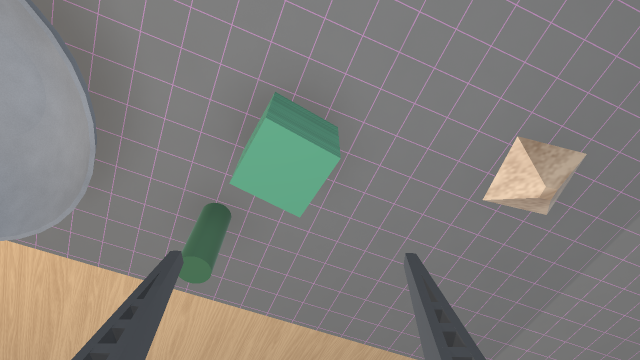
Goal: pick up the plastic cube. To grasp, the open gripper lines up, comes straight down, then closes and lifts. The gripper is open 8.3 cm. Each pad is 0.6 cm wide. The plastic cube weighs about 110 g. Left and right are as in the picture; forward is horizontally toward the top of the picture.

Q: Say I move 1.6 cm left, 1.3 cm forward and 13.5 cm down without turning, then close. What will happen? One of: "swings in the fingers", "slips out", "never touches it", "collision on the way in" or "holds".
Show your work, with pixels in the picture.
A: Open fingertips: (219, 106) and (344, 107)
Their height above the table: 1.1 cm
Way in: clear.
The fingers overlap it by 3.9 cm from their tips.
They meet a corner or a slope.
That's too steep for friction to hold.
Answer: slips out
